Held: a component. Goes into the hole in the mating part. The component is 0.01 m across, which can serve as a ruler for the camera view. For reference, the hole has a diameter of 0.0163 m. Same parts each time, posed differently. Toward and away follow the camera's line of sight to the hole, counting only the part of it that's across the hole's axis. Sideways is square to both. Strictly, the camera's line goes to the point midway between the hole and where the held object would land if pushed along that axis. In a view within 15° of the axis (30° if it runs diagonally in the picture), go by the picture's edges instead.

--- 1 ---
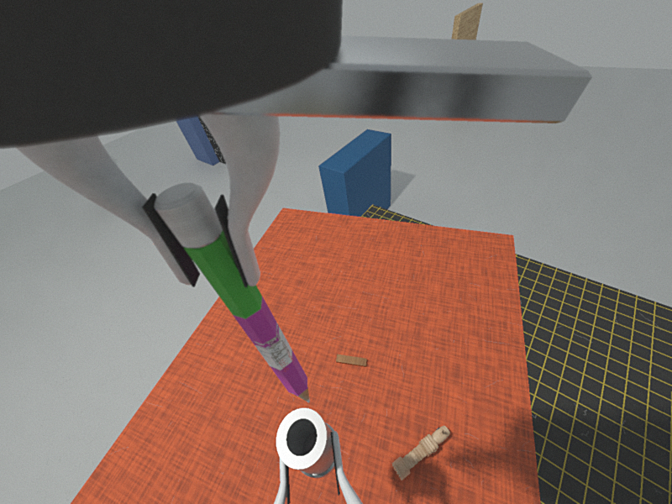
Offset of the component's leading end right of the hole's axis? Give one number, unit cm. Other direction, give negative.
0.6
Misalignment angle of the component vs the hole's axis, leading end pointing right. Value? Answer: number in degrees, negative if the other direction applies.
2
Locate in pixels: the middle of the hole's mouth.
[301, 436]
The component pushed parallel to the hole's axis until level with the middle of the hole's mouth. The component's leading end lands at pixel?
[313, 408]
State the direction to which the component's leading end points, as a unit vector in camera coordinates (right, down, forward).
[0.16, 0.73, 0.67]

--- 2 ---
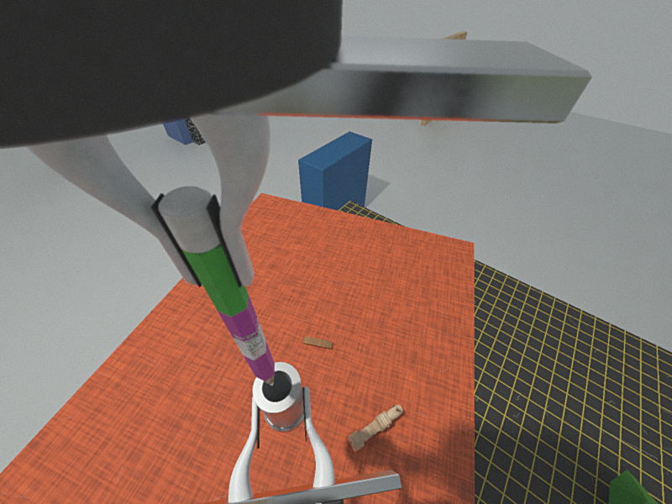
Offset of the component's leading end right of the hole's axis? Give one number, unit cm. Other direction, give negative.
-0.2
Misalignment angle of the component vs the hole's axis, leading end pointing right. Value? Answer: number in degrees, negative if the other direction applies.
0
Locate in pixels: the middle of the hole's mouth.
[277, 385]
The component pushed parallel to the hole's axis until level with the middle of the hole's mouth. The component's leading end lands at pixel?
[273, 388]
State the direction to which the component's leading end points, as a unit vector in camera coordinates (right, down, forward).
[-0.03, 0.67, 0.74]

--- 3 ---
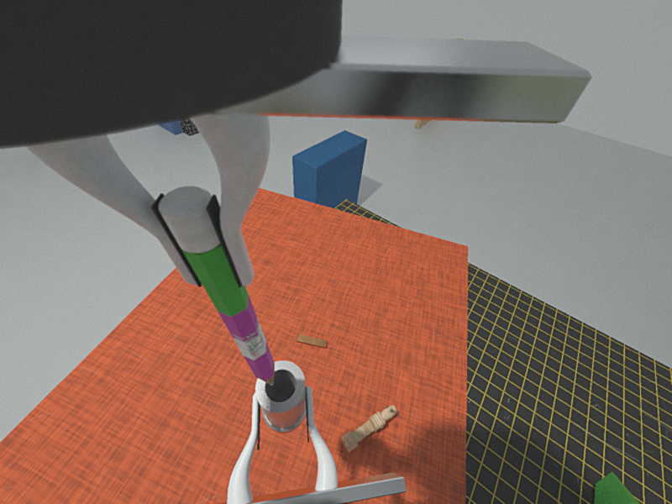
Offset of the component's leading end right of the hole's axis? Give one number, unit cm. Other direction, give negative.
-0.4
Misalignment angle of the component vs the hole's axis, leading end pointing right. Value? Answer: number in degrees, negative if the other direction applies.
3
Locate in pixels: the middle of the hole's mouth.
[280, 385]
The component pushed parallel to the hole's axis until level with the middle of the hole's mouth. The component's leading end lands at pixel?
[272, 384]
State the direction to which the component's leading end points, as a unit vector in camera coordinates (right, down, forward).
[-0.03, 0.67, 0.74]

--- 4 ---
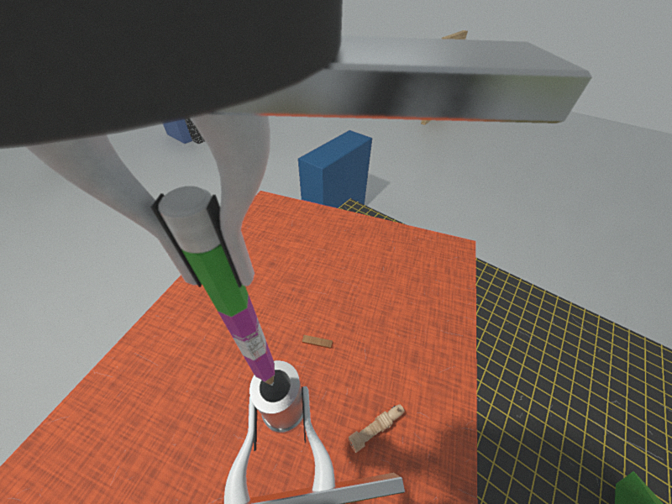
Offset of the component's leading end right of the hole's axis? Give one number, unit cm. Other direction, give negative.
-0.1
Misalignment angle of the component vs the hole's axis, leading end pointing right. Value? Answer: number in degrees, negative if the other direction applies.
0
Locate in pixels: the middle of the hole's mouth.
[275, 385]
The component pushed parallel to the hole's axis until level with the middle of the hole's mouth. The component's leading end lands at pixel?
[272, 384]
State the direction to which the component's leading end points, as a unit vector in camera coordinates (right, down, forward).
[-0.03, 0.67, 0.74]

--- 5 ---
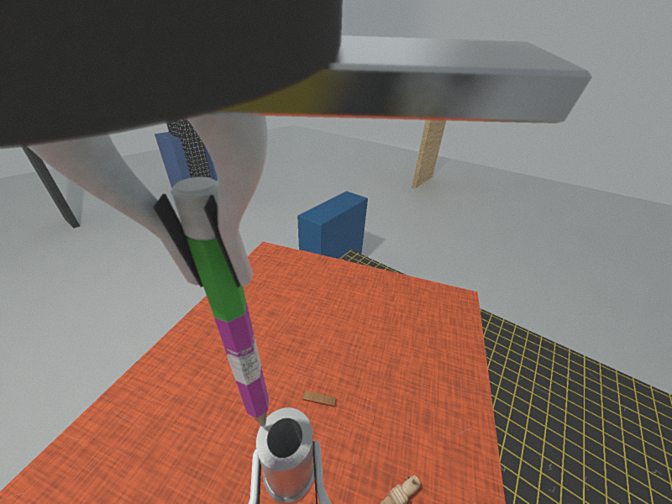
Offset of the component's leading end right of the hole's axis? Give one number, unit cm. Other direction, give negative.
-0.8
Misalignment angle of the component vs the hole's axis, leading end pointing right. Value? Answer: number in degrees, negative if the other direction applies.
1
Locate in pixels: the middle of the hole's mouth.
[284, 436]
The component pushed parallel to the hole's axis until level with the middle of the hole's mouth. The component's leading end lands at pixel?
[264, 427]
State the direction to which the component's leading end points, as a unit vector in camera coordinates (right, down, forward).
[-0.03, 0.81, 0.58]

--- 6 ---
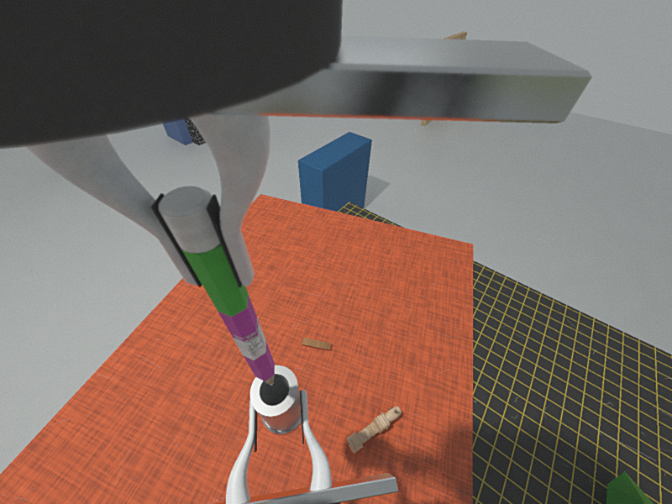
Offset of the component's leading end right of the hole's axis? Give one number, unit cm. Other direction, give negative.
0.0
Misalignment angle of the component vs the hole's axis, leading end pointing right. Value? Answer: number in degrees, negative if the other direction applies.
0
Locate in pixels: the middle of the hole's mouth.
[274, 389]
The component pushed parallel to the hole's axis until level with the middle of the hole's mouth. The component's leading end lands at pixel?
[274, 389]
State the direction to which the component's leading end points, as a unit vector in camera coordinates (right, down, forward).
[-0.03, 0.67, 0.74]

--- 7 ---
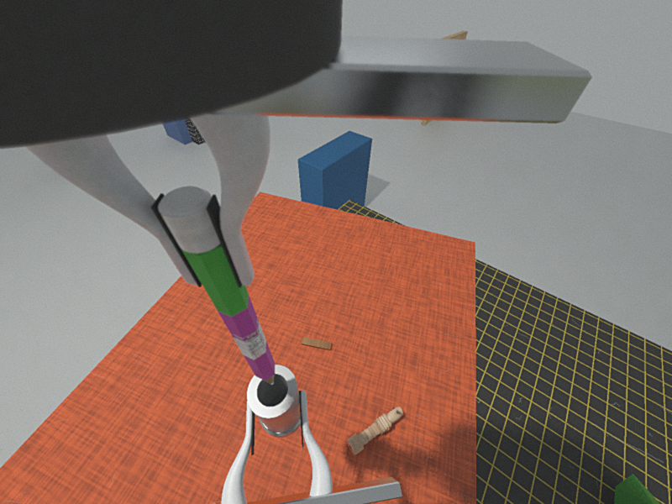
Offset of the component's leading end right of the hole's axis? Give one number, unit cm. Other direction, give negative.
0.1
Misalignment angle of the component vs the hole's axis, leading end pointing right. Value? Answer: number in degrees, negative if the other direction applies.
0
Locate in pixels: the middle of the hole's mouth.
[272, 389]
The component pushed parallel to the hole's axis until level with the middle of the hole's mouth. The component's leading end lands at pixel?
[272, 384]
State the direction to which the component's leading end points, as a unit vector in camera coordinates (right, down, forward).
[-0.03, 0.67, 0.74]

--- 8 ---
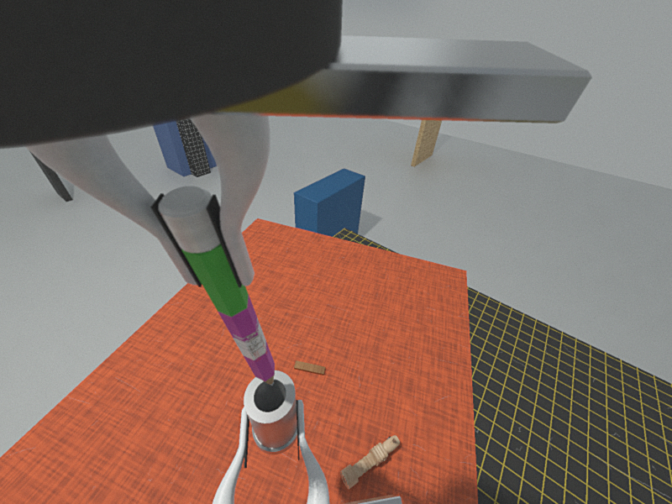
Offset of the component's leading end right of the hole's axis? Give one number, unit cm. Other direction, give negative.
0.2
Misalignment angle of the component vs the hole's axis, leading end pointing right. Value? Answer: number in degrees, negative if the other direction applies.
5
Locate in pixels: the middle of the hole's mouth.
[270, 394]
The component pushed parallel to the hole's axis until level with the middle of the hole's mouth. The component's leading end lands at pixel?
[272, 384]
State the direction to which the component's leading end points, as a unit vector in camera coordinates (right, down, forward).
[-0.03, 0.67, 0.74]
